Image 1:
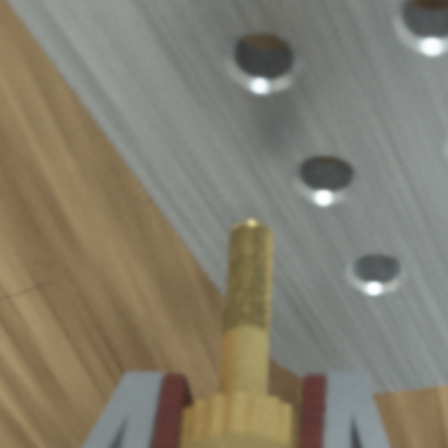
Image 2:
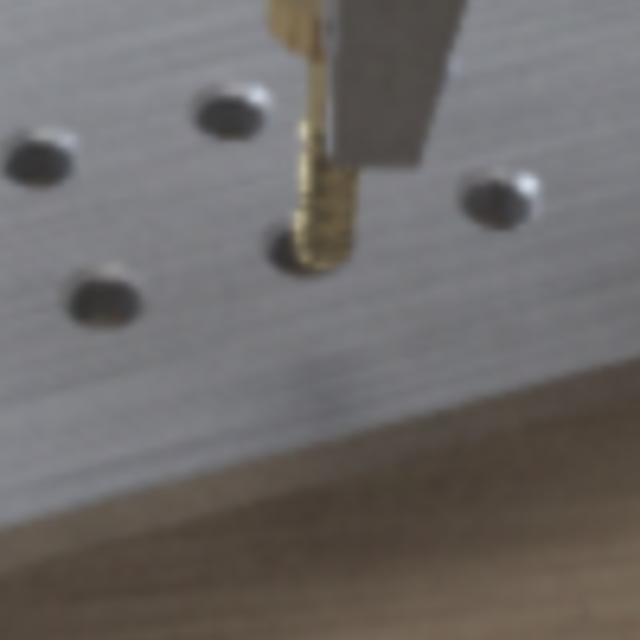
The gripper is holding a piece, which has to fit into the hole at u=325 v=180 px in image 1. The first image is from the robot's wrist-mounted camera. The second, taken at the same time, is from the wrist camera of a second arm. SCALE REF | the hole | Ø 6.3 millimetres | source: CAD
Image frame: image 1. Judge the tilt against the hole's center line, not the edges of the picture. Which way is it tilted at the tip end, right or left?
left

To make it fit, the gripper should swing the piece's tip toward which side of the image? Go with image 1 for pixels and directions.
Right

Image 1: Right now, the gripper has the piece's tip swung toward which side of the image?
Left

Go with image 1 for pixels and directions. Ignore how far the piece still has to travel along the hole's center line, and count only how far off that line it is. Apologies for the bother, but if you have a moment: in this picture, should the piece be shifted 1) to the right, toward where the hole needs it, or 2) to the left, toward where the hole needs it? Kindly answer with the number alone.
1

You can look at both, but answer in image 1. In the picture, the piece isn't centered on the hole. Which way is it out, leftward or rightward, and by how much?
Leftward, 7.8 mm

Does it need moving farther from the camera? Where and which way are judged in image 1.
No.
